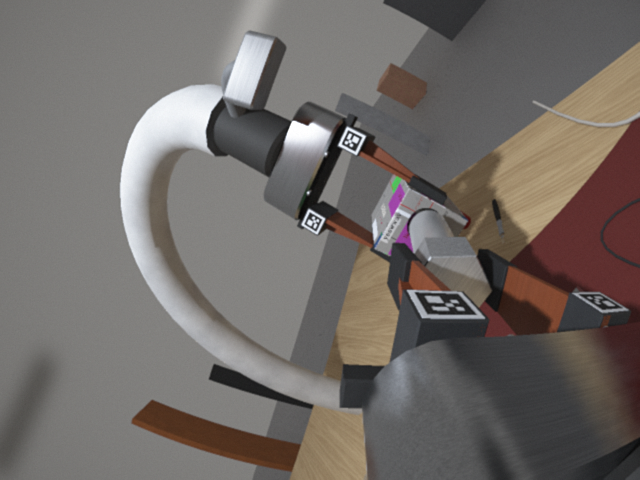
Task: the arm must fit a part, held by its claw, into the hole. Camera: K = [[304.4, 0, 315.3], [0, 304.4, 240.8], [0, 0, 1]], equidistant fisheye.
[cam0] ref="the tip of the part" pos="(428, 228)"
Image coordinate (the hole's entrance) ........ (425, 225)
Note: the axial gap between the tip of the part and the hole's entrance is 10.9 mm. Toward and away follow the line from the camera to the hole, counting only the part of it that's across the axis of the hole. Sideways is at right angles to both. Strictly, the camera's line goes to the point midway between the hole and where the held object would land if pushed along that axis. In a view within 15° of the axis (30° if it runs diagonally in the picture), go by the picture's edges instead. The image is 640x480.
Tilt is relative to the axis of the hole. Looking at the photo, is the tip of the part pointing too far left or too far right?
It's pointing too far right.
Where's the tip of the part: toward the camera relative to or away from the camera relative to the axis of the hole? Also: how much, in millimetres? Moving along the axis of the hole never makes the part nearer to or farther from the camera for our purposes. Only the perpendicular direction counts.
toward, 2 mm
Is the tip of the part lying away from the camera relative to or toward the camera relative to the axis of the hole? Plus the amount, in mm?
toward, 2 mm
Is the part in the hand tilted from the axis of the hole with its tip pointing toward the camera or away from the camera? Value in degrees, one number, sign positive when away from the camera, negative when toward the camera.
5
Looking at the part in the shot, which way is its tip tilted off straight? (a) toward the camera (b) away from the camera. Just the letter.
b
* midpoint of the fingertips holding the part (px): (440, 266)
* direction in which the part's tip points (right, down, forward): [0.21, -0.38, 0.90]
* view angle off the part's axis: 21 degrees
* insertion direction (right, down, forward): [0.14, -0.43, 0.89]
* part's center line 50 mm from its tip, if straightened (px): (445, 265)
